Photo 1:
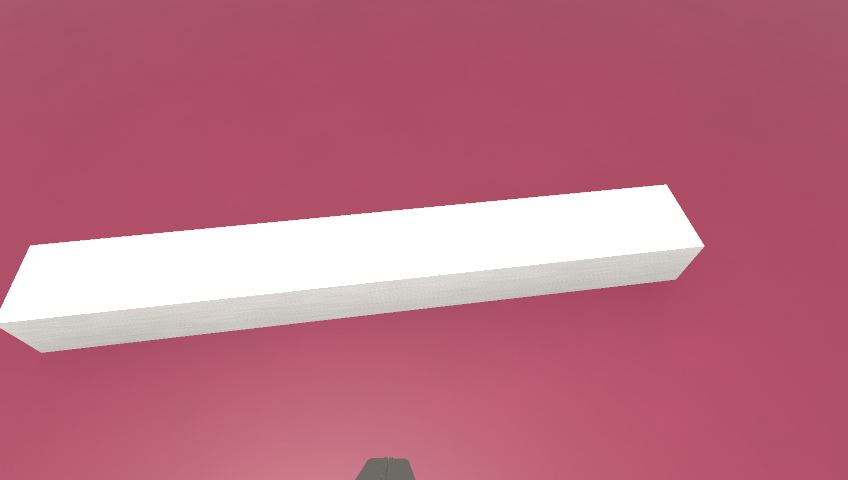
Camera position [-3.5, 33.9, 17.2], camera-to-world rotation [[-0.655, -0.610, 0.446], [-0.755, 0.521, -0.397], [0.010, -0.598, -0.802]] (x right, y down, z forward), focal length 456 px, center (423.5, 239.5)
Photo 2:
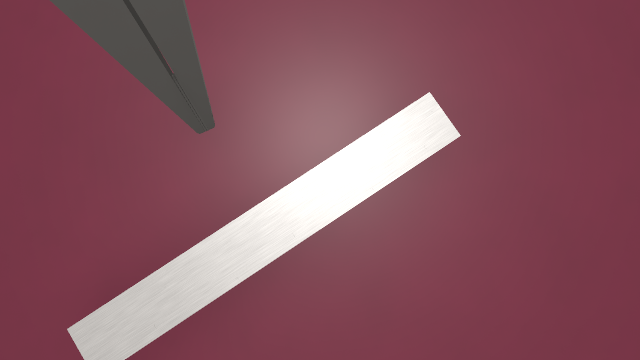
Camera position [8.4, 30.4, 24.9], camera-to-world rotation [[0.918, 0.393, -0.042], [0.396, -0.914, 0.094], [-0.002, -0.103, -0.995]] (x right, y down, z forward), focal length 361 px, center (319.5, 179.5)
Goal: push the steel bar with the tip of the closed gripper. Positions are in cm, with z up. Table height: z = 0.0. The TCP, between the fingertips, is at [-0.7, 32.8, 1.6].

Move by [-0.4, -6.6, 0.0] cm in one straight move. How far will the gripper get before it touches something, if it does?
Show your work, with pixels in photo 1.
Path of the gripper's tip: [388, 464] to [537, 344]
Height above the table: 1.6 cm to 1.6 cm
Nothing is in the way.
Answer: All the way

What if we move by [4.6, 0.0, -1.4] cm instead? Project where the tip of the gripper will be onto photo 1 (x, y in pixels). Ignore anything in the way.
[316, 372]

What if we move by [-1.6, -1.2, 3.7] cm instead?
[459, 450]
